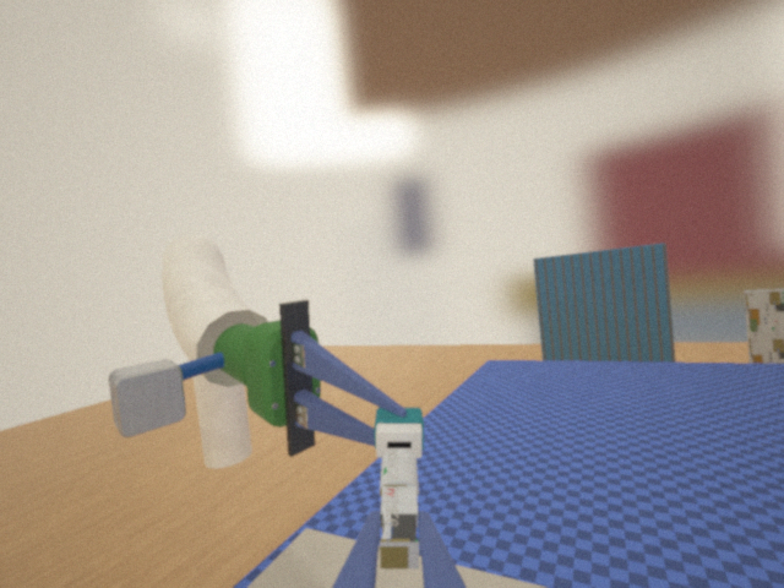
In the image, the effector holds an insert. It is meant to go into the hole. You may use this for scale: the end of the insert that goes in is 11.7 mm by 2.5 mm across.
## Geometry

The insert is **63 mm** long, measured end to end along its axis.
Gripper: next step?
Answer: It's lined up and straight, so guide it straight in.
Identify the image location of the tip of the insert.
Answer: (399, 451)
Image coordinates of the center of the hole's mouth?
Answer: (399, 445)
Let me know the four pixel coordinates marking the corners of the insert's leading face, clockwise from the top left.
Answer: (388, 449), (409, 449), (409, 453), (388, 453)
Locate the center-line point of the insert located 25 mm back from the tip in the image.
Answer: (399, 483)
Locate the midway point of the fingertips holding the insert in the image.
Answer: (399, 515)
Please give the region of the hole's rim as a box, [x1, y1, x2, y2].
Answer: [387, 441, 411, 448]
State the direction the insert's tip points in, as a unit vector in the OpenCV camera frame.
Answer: [0.02, -0.17, 0.99]
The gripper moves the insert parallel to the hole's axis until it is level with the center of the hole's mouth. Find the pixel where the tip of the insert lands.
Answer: (399, 445)
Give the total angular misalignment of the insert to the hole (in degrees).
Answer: 0
